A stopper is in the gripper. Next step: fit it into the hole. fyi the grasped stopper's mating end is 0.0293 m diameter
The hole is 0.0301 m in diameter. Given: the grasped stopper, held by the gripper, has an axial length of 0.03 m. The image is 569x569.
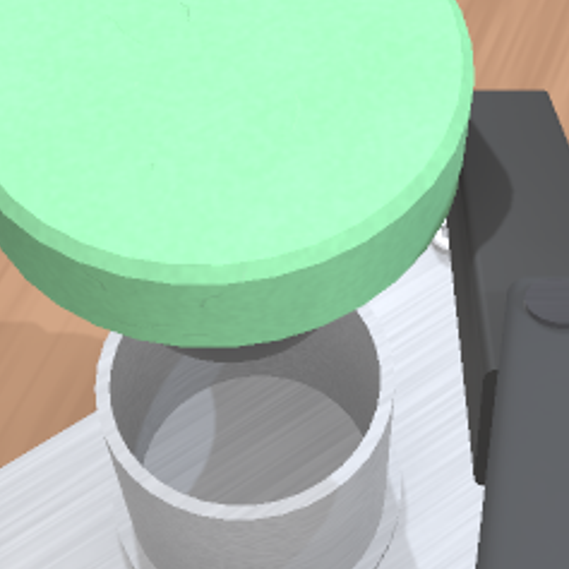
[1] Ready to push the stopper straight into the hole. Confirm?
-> Yes. It's lined up and straight, so guide it straight in.
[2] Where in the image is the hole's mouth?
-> x=245, y=376
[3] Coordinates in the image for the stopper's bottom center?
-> x=233, y=258
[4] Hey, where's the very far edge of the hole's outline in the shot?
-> x=232, y=262
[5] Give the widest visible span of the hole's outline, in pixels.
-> 271
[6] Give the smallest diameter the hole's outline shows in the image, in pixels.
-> 241
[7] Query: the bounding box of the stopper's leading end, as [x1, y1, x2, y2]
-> [116, 163, 350, 362]
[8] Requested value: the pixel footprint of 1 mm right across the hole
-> 9.0
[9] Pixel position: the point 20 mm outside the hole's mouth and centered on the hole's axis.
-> x=235, y=283
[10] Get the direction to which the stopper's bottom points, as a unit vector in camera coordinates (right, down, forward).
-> [-0.01, 0.57, 0.82]
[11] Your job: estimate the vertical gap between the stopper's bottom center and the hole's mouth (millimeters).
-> 24.8
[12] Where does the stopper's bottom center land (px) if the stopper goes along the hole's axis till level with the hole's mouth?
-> x=246, y=376
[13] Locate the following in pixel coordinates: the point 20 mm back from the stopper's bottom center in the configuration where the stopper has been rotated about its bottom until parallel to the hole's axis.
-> x=219, y=131
